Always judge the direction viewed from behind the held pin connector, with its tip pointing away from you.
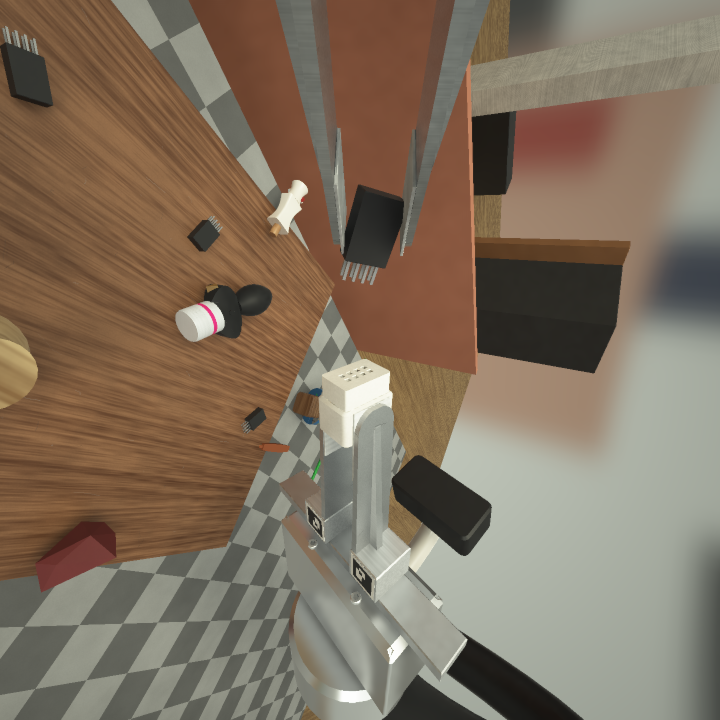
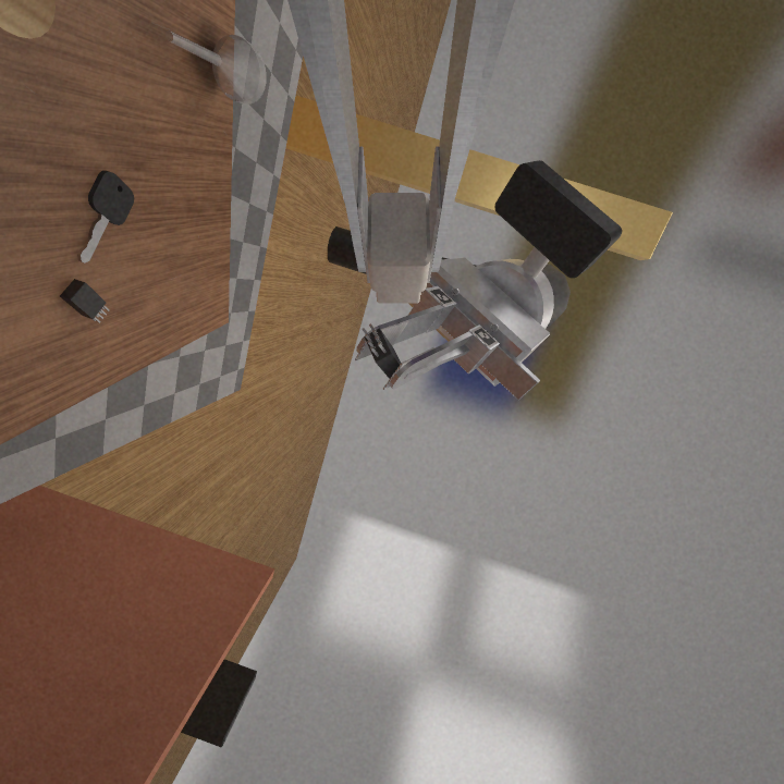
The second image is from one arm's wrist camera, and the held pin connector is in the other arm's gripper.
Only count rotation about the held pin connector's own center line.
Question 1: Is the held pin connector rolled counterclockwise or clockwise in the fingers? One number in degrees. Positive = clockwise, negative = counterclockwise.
-18
